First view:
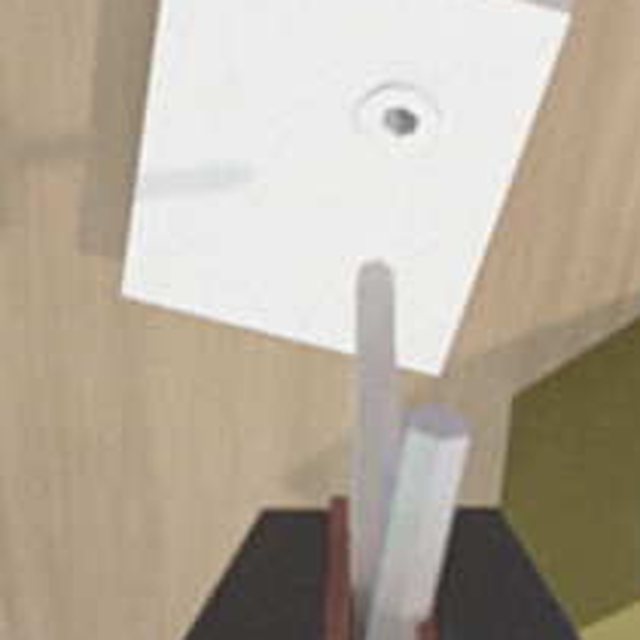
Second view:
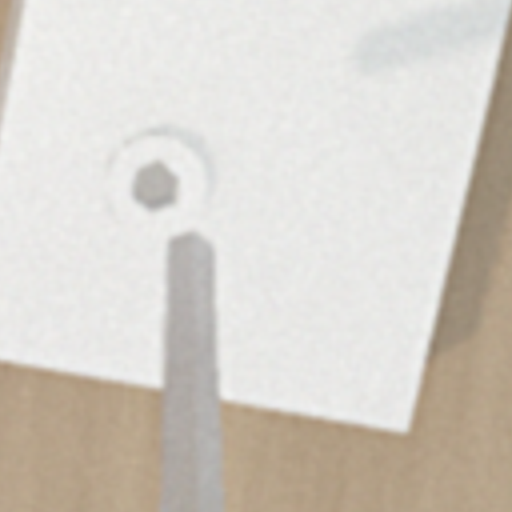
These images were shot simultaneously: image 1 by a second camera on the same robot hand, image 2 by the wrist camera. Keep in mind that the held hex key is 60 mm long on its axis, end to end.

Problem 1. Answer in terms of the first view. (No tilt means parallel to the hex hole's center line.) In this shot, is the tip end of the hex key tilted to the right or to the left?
It's tilted to the left.

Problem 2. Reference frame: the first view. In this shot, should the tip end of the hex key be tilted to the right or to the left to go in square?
It should be tilted to the right.

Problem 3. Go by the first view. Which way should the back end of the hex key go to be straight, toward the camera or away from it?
Away from the camera, by 18°.

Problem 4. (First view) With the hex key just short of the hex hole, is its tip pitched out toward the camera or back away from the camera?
Back away from the camera

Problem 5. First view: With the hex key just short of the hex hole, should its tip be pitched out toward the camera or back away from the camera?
Out toward the camera

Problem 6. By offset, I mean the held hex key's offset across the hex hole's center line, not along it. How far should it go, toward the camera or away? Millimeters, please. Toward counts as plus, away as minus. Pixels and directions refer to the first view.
-1.4 mm

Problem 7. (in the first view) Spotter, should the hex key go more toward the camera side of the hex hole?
No

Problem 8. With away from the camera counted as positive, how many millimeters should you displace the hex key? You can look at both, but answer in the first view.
1.4 mm

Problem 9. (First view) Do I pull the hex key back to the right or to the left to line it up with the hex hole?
left

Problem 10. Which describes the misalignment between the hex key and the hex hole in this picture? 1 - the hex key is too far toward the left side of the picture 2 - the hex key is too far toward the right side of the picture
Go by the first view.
2

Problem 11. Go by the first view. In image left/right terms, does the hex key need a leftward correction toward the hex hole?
Yes
